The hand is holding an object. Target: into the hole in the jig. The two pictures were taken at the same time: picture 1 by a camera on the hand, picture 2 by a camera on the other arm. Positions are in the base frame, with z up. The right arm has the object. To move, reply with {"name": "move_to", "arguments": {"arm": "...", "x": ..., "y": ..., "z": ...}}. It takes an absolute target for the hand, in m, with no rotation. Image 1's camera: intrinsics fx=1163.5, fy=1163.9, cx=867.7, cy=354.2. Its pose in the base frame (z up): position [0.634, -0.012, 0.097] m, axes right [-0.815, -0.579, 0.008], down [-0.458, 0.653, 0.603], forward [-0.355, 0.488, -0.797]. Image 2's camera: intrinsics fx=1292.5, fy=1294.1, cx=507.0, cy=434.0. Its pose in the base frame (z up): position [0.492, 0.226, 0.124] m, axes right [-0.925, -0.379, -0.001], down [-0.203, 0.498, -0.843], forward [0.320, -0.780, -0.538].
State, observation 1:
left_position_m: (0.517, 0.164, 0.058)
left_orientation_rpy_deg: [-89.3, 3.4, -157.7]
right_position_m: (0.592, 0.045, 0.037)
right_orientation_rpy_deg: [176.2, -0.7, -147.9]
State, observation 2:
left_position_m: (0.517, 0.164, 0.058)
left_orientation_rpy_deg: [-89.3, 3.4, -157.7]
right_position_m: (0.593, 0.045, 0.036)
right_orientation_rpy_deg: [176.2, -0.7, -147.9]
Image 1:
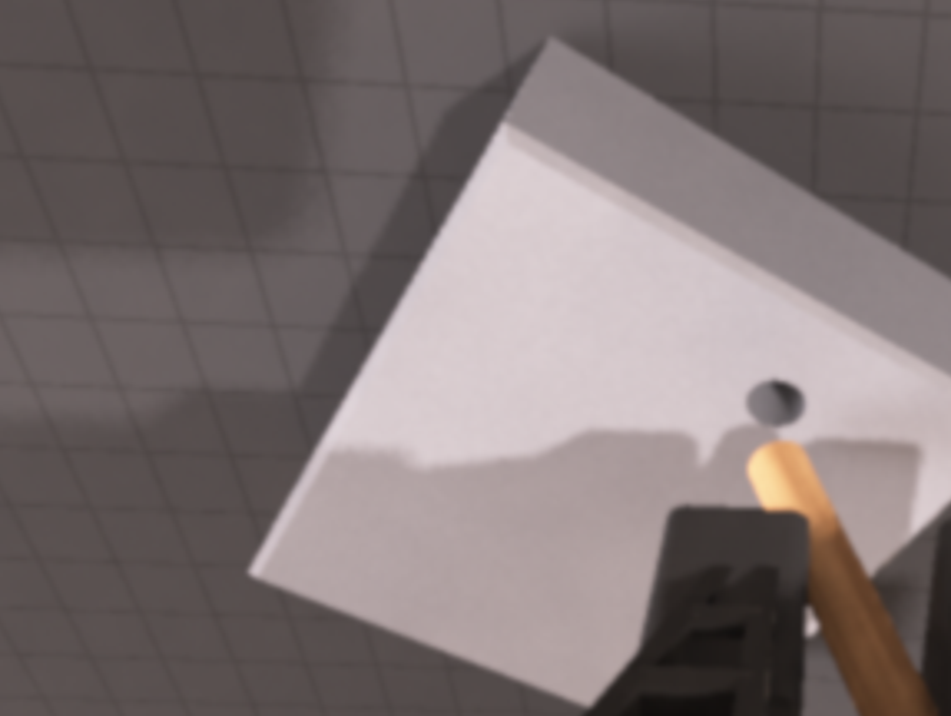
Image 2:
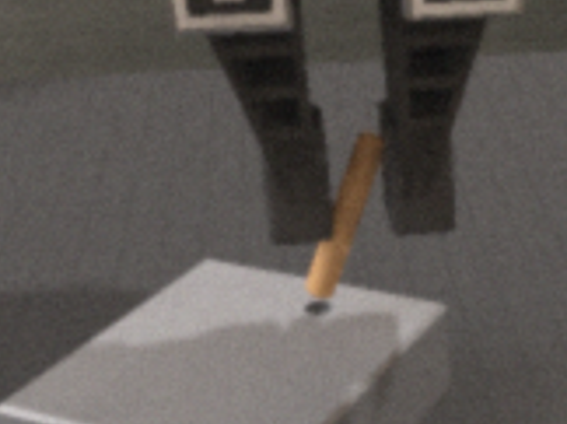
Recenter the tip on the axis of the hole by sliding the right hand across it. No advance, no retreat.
{"name": "move_to", "arguments": {"arm": "right", "x": 0.595, "y": 0.043, "z": 0.036}}
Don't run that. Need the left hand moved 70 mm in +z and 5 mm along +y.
{"name": "move_to", "arguments": {"arm": "left", "x": 0.517, "y": 0.169, "z": 0.128}}
